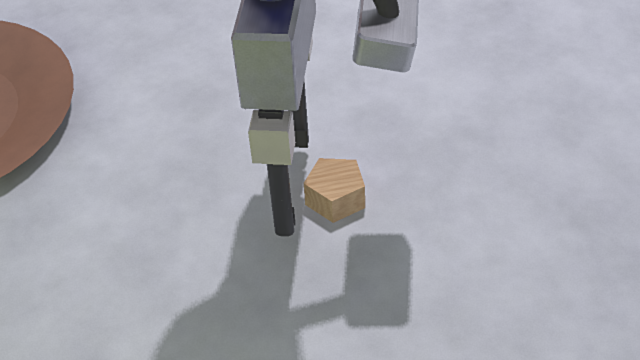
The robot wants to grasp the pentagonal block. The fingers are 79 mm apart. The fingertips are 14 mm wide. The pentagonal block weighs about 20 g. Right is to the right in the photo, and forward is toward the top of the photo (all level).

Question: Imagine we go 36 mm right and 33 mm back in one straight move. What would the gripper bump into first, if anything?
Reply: The pentagonal block
